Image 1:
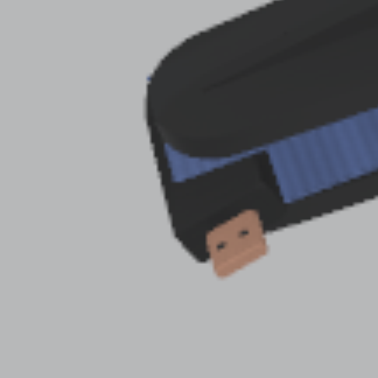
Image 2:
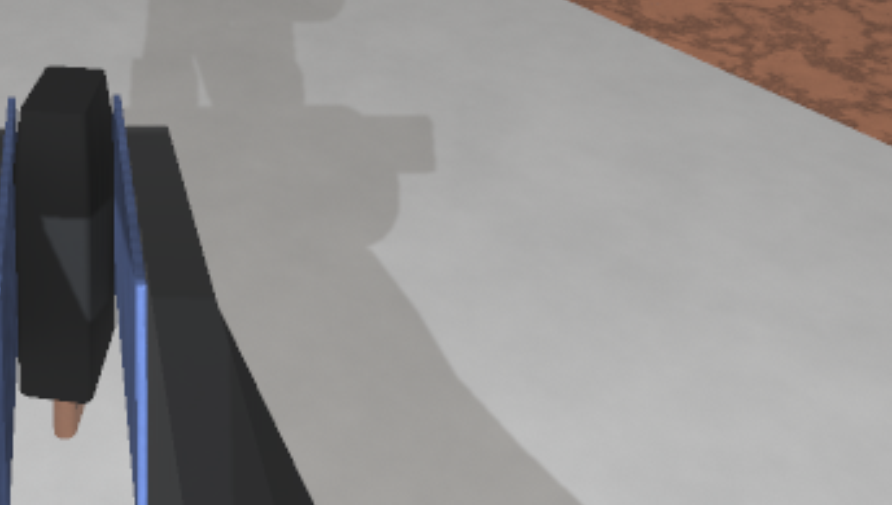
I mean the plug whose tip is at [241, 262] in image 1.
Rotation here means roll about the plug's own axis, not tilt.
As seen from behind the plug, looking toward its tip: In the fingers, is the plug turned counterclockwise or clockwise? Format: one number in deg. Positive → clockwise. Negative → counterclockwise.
13
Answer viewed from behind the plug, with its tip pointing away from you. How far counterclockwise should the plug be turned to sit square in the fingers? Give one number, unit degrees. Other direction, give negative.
13
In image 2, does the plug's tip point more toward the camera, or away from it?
away
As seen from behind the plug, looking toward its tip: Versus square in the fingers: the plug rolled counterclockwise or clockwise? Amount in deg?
13° clockwise
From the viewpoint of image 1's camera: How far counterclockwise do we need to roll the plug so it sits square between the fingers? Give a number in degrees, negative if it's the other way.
-13
